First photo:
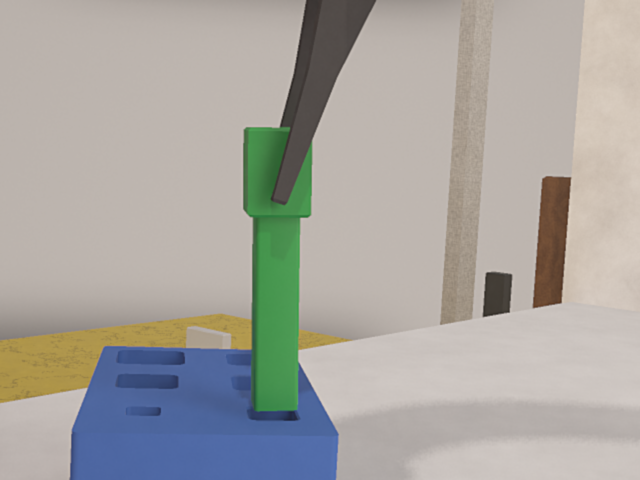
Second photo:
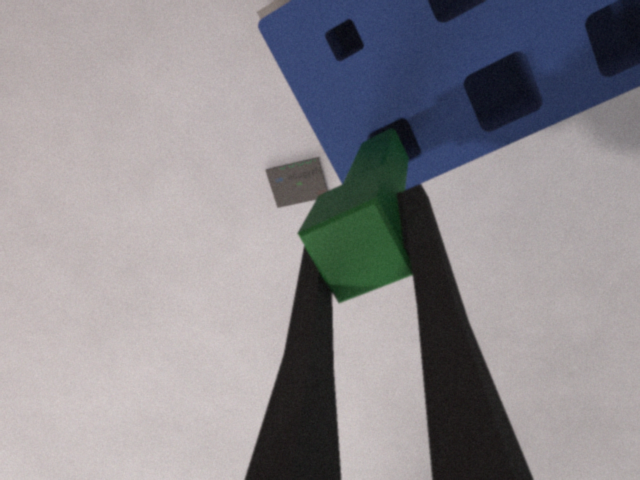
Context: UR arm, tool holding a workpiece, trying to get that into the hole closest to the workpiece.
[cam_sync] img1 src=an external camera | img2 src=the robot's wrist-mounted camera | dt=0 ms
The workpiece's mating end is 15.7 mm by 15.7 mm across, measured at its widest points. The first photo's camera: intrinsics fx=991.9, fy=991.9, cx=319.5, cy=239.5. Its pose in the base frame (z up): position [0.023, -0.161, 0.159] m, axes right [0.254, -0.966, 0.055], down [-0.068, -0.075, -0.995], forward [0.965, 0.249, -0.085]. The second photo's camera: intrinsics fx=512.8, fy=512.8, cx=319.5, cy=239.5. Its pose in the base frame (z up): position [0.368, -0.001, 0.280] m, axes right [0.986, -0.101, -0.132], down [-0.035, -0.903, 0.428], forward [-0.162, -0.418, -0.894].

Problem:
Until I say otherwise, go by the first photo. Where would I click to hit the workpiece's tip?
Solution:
(273, 404)
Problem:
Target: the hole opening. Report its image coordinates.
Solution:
(272, 413)
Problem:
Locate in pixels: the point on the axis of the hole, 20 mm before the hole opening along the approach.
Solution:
(275, 359)
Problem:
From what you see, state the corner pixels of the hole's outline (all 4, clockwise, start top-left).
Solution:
(246, 406), (293, 407), (299, 420), (249, 419)
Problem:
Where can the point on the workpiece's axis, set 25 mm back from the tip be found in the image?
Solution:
(274, 336)
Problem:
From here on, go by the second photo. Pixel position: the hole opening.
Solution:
(394, 144)
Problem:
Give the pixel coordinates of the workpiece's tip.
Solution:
(384, 152)
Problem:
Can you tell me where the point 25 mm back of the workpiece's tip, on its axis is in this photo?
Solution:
(380, 169)
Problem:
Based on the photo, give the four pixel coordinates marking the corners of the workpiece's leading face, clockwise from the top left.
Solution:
(359, 144), (393, 127), (410, 160), (376, 176)
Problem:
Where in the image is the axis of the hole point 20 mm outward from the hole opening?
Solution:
(394, 158)
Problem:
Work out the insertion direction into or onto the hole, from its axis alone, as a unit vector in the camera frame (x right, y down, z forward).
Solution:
[0.13, -0.43, 0.89]
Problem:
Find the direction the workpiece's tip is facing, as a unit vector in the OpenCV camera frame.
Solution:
[0.18, -0.41, 0.90]
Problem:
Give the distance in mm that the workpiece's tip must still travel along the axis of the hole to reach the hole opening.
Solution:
4.6 mm
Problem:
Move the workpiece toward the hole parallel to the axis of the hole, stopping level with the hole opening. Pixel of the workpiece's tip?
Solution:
(384, 149)
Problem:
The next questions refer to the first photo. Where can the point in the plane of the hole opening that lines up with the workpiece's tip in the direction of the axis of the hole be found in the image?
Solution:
(273, 416)
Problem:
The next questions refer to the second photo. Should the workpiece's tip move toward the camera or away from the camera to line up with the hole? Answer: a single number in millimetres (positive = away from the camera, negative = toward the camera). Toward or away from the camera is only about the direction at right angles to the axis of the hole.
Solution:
-2.1
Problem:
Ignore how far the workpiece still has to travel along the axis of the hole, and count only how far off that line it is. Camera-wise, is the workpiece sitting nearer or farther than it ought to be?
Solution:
farther
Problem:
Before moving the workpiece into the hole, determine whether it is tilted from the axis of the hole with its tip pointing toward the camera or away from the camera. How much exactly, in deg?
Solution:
1.3 degrees away
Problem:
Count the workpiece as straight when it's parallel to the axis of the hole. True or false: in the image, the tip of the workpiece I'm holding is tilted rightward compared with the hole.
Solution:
True
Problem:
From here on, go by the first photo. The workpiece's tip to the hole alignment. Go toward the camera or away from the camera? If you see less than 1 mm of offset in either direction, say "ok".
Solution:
Away
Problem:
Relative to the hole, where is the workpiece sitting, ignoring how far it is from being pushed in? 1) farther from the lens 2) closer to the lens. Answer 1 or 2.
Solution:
2
